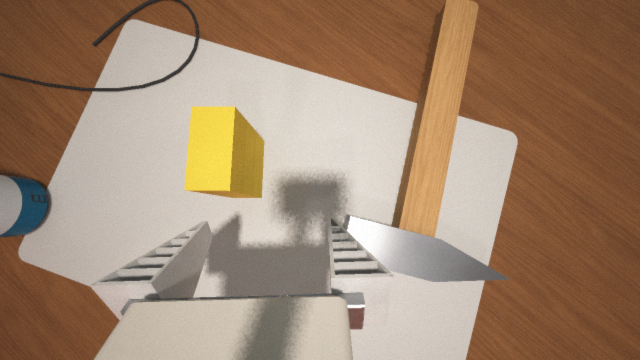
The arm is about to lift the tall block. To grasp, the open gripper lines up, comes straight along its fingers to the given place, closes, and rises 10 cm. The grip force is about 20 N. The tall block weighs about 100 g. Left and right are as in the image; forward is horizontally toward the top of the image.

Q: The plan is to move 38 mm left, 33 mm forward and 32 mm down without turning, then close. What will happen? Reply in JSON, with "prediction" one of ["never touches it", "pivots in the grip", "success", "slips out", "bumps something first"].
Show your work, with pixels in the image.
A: Open fingertips: (182, 180) and (275, 177)
Their height above the table: 47 mm
Way in: clear.
The fingers overlap it by 26 mm from their tips.
Width at the pads: 27 mm
Once gripped, the pads press on it head-on.
Weight: about 100 g
Center of mass: (232, 160)
The pads can hold that.
Answer: {"prediction": "success"}

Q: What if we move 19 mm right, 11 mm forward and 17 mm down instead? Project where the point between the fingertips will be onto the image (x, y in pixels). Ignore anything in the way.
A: (303, 208)

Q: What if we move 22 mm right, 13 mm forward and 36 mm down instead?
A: (310, 205)
